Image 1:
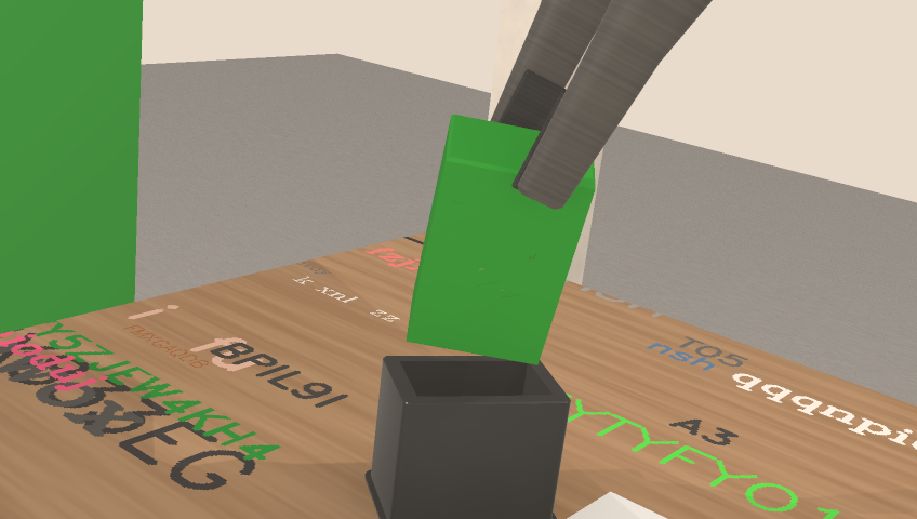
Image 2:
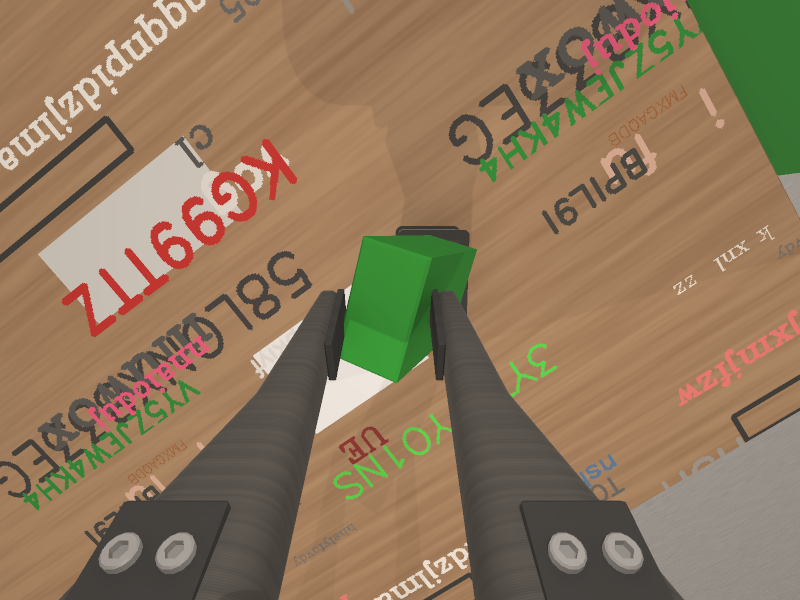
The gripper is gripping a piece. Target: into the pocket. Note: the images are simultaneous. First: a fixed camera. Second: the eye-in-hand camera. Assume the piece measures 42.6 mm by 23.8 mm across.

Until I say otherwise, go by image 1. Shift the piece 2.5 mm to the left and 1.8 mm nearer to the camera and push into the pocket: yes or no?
No. That move goes the wrong way. Tilt the piece's tail end 6° to the left and 21° further from the camera, pivoting on its tip. Roll it 15° anticlockwise, as seen from its tail end. Move the piece 2.5 mm to the right and 1.8 mm nearer to the camera. Then push it straight in.

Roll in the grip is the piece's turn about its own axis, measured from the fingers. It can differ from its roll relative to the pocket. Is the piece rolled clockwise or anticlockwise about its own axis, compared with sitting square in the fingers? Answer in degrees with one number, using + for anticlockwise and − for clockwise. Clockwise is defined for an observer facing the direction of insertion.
-16
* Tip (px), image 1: [473, 329]
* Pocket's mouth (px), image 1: [475, 377]
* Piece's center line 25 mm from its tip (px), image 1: [489, 272]
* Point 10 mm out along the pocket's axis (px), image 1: [478, 349]
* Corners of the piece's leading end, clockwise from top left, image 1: [415, 296], [535, 318], [534, 364], [408, 341]
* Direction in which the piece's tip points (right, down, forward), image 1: [-0.18, 0.75, 0.63]
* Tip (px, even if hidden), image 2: [441, 284]
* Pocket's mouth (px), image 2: [433, 283]
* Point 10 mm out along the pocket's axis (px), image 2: [434, 286]
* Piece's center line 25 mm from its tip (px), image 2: [425, 291]
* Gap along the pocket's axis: 16.0 mm
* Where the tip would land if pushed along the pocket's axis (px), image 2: [438, 280]
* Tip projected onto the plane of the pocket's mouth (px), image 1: [467, 374]
